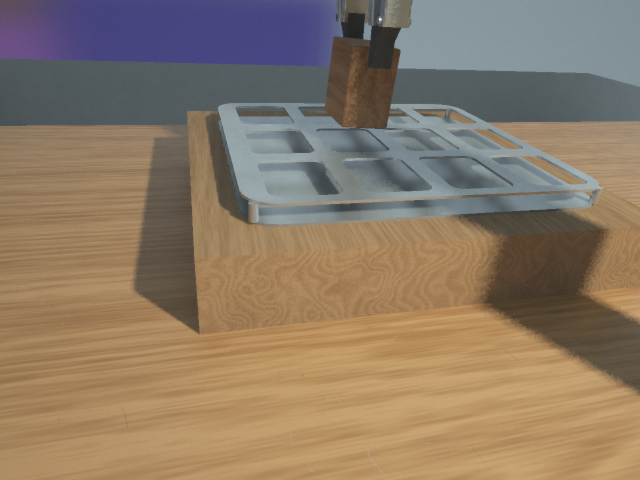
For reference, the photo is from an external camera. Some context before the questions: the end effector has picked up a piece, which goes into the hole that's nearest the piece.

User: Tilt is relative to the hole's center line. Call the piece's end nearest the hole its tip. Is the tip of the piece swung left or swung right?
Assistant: It's swung left.
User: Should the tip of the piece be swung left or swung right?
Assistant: It should be swung right.
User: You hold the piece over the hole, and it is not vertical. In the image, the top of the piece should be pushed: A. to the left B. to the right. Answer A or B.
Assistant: A
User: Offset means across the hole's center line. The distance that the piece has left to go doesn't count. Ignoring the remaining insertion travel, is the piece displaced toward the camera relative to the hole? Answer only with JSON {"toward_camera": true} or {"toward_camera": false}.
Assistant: {"toward_camera": false}
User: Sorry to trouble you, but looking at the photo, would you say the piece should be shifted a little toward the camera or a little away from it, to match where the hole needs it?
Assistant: toward
